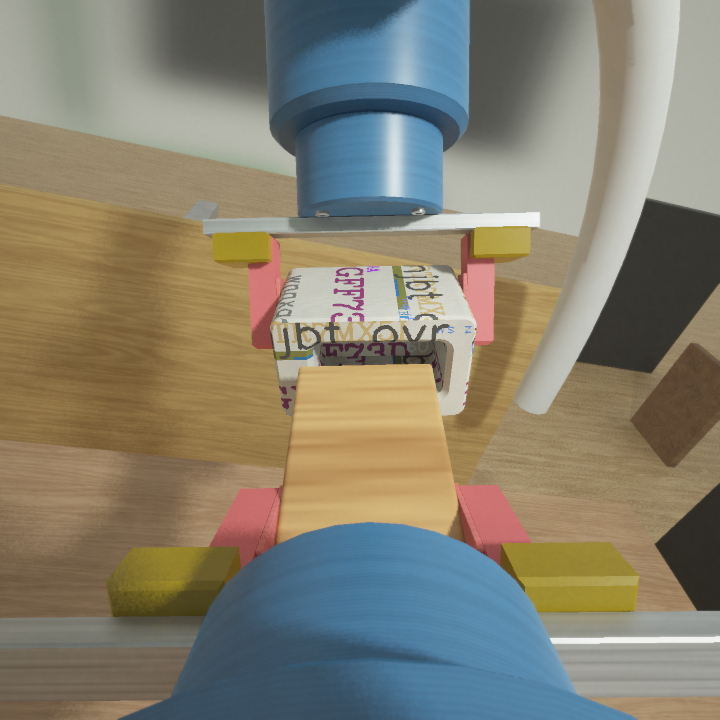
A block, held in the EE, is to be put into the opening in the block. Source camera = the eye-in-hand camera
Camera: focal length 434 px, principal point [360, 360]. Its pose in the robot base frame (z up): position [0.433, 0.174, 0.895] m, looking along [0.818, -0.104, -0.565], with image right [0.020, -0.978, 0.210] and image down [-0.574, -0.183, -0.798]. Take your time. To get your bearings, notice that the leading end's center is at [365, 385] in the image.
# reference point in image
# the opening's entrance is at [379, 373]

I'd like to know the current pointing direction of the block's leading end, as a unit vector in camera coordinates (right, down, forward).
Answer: [-0.01, -0.67, 0.74]

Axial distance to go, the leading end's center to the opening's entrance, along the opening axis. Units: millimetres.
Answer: 7 mm

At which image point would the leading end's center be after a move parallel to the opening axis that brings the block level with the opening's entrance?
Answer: [365, 373]

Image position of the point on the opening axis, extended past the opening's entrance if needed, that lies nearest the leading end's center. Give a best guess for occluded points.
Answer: [380, 385]

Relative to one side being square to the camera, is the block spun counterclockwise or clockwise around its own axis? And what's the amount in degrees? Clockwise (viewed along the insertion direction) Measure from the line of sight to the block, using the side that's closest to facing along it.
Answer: 0°

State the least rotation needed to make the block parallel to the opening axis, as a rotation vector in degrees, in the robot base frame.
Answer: [0, 7, -2]

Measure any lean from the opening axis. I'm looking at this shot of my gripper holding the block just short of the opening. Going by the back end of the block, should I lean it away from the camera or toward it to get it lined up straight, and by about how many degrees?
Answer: Toward the camera, 7°

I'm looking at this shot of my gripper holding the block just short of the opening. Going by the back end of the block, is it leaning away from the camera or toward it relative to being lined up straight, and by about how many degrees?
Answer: Away from the camera, 7°

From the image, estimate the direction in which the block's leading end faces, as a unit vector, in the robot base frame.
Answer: [0.99, 0.05, 0.12]

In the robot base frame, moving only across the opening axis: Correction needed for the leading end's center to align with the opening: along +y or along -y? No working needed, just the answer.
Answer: -y

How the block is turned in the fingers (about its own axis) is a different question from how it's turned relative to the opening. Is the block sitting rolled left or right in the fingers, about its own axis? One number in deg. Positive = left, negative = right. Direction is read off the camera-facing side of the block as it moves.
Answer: 0
